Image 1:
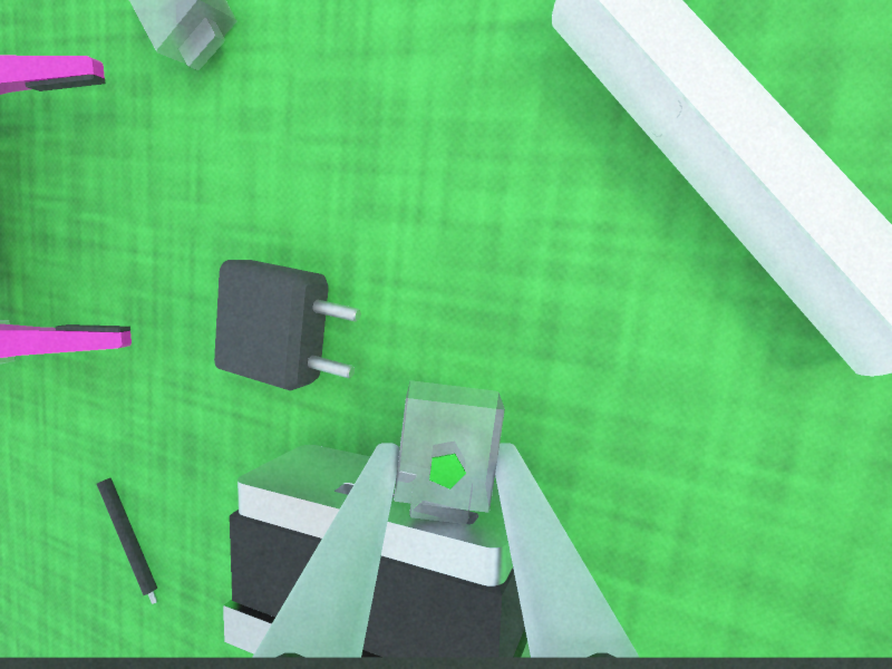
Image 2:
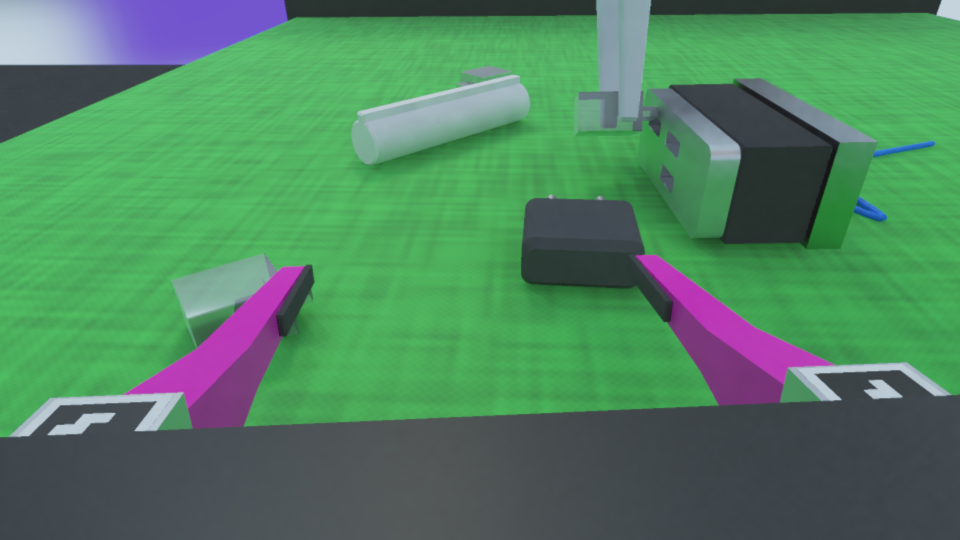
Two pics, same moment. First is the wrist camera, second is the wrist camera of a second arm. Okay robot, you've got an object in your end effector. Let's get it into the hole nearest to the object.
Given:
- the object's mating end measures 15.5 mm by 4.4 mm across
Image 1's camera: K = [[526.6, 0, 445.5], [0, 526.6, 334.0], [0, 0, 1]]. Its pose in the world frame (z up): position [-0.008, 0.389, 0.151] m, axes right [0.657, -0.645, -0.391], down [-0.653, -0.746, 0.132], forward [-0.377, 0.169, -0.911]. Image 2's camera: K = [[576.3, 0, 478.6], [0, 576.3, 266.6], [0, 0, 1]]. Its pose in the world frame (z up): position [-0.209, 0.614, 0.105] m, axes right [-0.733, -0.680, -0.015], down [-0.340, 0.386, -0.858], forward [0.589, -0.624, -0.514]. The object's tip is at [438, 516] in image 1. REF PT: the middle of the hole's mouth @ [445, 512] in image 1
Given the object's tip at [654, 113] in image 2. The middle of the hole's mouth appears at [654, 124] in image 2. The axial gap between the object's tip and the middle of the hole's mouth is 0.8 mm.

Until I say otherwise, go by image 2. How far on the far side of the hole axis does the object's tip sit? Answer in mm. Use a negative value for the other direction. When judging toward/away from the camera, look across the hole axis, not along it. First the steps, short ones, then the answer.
Image 2: leading end at [654, 113], hole at [654, 124]
Image 1: leading end at [438, 516], hole at [445, 512]
Let g be the gap along the axis, d the offset away from image 2's camera, and s the offset downward in image 2
s ≈ -4.4 mm
In image 2 it looks 0.3 mm out along the axis: 0.96 g + 0.29 d = 0.3
In image 1 it looks -1.9 mm across the axis (right is positive): 1.0 d + 0.09 s = -1.9
Solving: g = 0.8 mm, d = -1.5 mm
So: -1.5

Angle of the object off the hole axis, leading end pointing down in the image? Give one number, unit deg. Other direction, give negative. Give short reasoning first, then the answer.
Leading end at [654, 113]
30 mm back along its center line: [585, 115]
If it were straight, that would be at [586, 115]
The difference has a component of 0.1 px down in the image
At about 2.35 px/mm, that's 0.1 / 2.35 = 0.0 mm
Its tail end leans asin(0.0 / 30) = 0° that way
So: 0

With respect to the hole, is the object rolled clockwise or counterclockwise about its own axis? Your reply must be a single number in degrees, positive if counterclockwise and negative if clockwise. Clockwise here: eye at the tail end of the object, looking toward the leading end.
+23

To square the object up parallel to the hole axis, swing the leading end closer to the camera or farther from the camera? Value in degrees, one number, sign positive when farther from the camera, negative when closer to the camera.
+5
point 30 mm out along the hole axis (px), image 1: [449, 406]
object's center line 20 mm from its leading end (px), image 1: [448, 445]
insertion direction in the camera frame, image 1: [-0.03, 0.99, 0.16]
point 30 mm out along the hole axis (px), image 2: [586, 125]
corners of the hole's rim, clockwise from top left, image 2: [650, 111], [661, 123], [659, 137], [648, 125]
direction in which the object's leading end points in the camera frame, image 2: [1.00, 0.00, -0.09]
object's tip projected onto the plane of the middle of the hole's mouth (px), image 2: [656, 113]
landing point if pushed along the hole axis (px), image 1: [438, 519]

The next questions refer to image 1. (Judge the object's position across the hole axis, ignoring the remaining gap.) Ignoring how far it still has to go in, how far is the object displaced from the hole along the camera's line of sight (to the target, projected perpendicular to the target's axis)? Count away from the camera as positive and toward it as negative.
-4.3 mm

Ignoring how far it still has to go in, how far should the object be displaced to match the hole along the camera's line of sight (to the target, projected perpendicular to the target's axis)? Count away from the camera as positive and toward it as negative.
+4.3 mm
